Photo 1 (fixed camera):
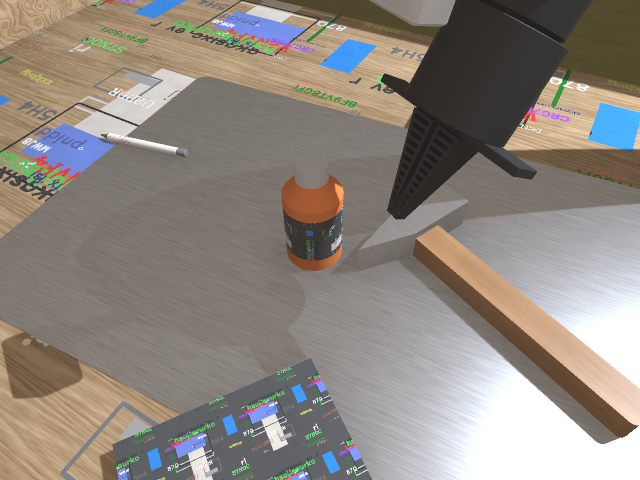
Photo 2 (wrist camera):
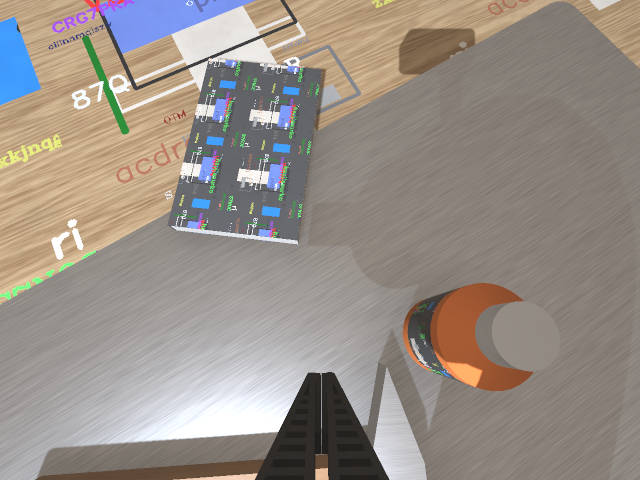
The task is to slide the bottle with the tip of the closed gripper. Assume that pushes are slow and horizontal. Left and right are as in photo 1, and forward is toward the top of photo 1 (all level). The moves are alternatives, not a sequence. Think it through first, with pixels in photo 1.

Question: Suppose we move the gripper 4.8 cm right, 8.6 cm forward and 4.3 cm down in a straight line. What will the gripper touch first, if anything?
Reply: Path of the gripper's tip: [395, 215] to [434, 179]
Height above the table: 10.9 cm to 6.6 cm
Nothing is in the way.
Answer: Nothing

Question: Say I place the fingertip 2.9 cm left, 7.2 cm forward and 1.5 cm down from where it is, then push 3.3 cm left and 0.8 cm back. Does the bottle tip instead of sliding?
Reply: Center of mass: [313, 216]
Path: [349, 166] to [309, 173]
The push is 9.4 cm up, and the edge of the base is 2.6 cm past the center of mass.
Tipping takes table friction over about 0.3, and most tables have more.
Answer: Yes.

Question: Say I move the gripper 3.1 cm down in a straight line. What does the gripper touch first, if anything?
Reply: Path of the gripper's tip: [395, 215] to [391, 243]
Height above the table: 10.9 cm to 7.8 cm
Nothing is in the way.
Answer: Nothing

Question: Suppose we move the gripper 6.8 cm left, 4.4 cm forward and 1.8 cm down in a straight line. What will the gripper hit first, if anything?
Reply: Path of the gripper's tip: [395, 215] to [301, 192]
Height above the table: 10.9 cm to 9.1 cm
After 7.0 cm, a finger hits the bottle at [322, 171].
Answer: The bottle
